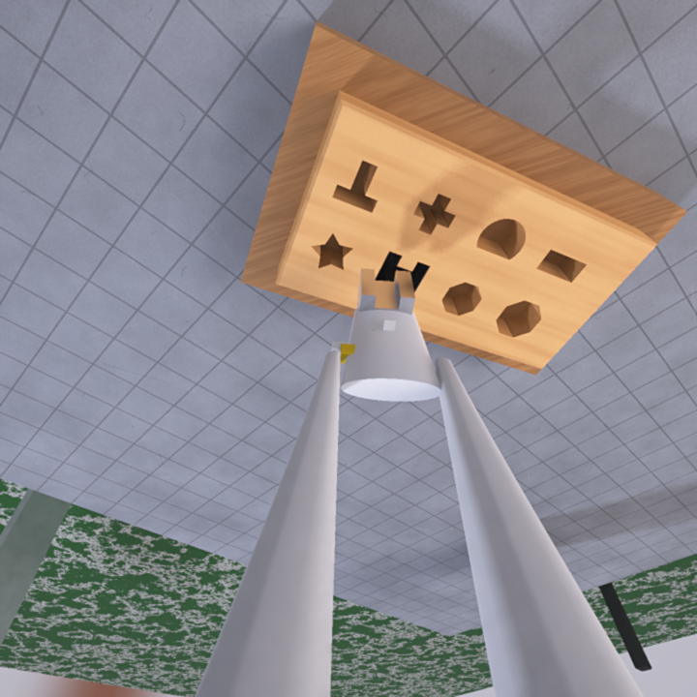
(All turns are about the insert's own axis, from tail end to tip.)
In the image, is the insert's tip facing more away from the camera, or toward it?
Away
